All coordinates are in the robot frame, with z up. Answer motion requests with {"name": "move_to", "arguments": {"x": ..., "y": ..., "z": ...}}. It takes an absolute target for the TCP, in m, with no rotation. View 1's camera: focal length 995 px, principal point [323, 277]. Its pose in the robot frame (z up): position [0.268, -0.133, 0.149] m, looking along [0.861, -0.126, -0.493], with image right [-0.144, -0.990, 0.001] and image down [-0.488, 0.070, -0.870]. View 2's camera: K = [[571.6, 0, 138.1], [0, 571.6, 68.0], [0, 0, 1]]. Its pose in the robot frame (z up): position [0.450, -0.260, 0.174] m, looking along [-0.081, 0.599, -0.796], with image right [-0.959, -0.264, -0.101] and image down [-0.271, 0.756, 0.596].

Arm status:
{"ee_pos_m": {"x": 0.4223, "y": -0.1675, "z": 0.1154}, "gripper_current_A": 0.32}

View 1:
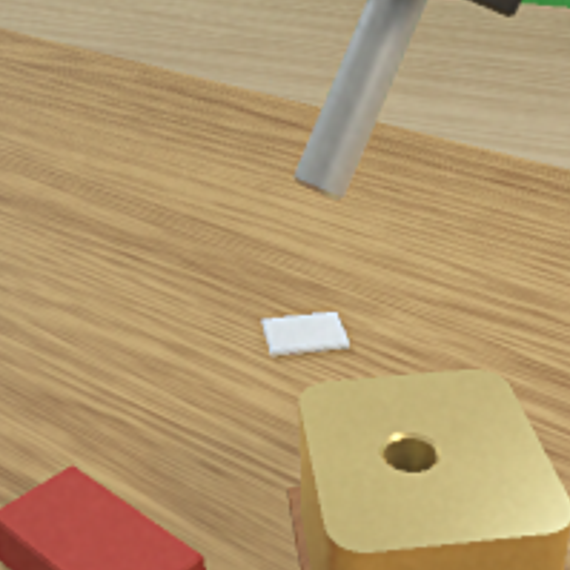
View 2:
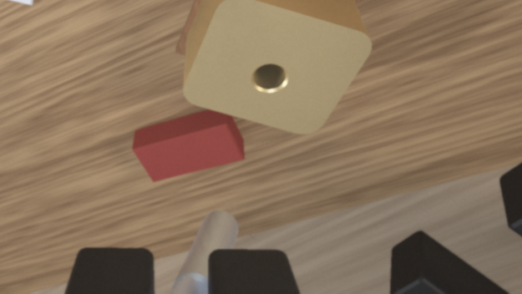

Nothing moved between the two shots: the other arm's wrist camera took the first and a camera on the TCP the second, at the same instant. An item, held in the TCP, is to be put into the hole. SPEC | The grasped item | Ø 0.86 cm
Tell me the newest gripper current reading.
0.32 A
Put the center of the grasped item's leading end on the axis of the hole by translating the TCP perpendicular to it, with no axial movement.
{"name": "move_to", "arguments": {"x": 0.4121, "y": -0.1823, "z": 0.1154}}
